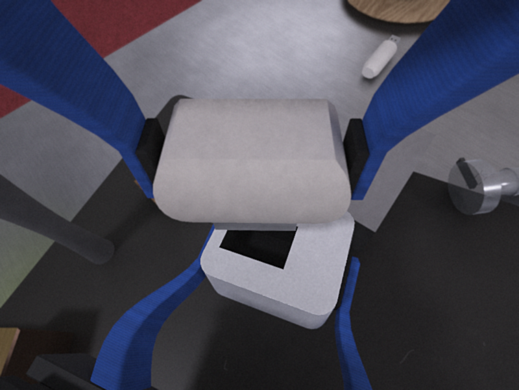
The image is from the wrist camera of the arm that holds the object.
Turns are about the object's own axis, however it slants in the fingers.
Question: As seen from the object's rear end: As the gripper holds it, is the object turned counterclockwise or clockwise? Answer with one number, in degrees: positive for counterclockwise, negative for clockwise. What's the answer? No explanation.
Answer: 0.0
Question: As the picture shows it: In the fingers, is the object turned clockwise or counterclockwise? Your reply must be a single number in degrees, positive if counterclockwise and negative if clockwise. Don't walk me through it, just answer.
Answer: 0.0
